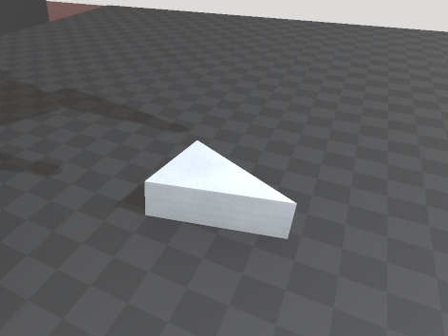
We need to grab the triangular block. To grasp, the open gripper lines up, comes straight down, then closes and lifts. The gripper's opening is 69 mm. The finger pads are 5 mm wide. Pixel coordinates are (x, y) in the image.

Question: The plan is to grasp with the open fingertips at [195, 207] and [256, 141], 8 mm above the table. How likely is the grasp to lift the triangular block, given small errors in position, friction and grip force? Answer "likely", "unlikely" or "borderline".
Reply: borderline
